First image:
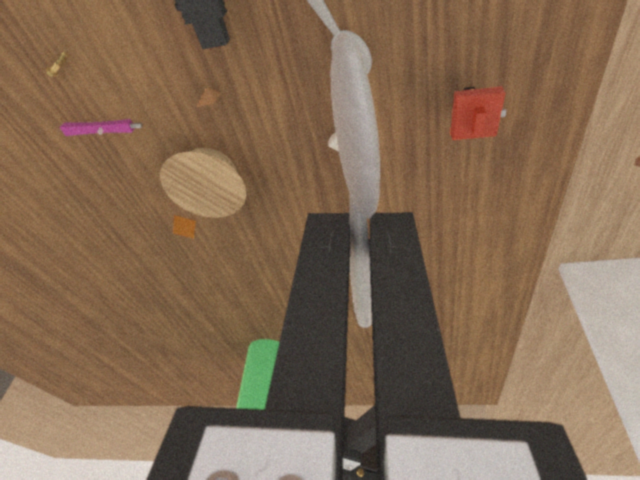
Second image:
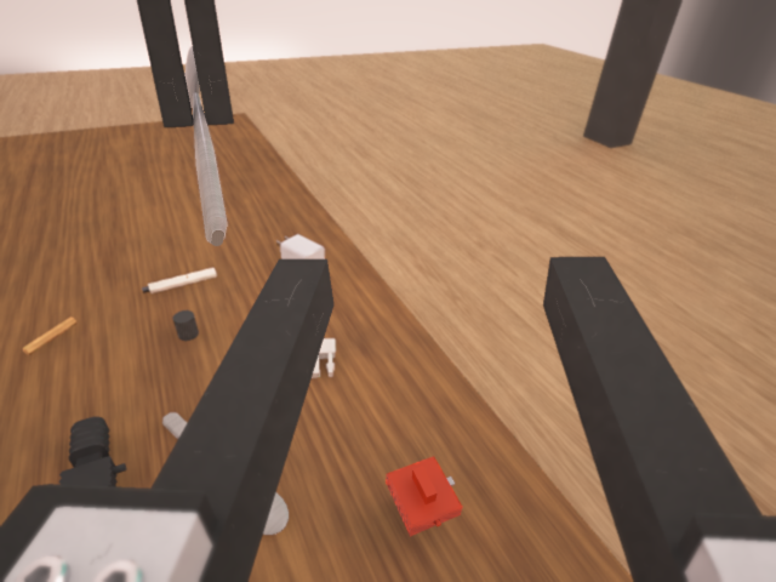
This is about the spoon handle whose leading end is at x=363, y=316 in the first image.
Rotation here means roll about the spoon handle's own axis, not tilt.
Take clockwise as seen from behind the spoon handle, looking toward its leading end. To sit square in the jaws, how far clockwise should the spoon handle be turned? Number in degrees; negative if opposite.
16

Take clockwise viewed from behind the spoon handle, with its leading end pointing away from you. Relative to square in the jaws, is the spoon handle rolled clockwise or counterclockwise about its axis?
counterclockwise

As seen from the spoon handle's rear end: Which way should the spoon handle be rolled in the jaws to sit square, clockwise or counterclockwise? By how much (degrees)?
clockwise, 16°

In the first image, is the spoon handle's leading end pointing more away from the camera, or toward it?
away
